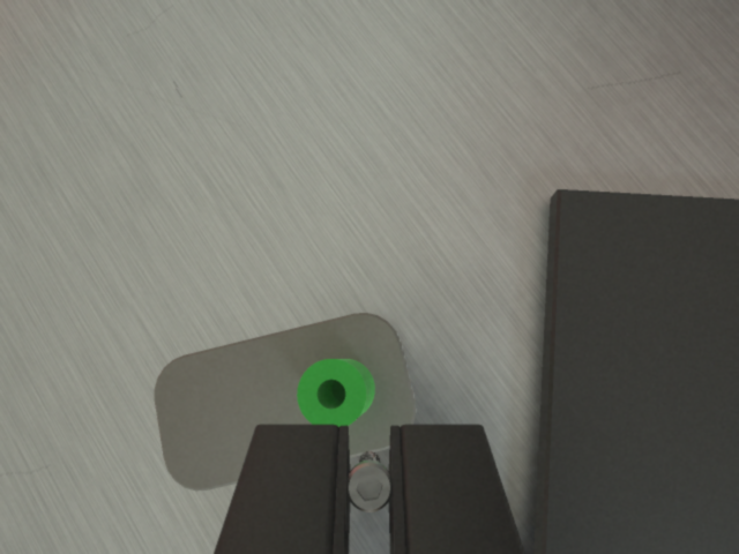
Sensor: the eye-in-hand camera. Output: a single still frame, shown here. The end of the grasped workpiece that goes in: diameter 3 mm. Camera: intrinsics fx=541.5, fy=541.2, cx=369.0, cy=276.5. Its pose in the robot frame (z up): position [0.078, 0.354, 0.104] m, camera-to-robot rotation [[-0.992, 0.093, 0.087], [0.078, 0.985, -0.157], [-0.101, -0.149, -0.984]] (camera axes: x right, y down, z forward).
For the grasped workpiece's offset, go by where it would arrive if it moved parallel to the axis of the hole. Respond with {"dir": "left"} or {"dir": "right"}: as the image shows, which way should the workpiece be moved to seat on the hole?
{"dir": "left"}
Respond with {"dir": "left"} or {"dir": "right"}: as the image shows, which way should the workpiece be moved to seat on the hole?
{"dir": "left"}
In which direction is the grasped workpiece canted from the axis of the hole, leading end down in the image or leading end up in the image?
Down
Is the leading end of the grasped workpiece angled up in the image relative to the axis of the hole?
No
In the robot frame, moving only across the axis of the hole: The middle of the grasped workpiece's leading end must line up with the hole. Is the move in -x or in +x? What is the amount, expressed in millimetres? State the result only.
+x, 6 mm
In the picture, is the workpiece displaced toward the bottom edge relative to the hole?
Yes
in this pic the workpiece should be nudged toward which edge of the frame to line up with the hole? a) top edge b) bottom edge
a
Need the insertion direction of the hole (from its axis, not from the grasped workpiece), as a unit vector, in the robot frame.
[0.00, 0.00, -1.00]
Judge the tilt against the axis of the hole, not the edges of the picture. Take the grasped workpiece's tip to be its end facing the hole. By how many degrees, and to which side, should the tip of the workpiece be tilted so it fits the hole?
5.8° to the right
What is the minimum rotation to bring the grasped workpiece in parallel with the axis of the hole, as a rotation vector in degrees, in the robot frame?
[-4, 6, 0]
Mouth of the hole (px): (331, 394)
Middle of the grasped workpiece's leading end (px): (369, 462)
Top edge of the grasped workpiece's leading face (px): (369, 450)
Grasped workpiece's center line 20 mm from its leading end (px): (369, 484)
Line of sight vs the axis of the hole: 10.4°
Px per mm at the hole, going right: 6.4
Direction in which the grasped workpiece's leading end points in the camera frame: [0.00, 0.22, 0.98]
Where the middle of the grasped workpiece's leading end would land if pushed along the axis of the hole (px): (374, 452)
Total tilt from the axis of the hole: 7.1°
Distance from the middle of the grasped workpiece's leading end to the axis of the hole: 11 mm
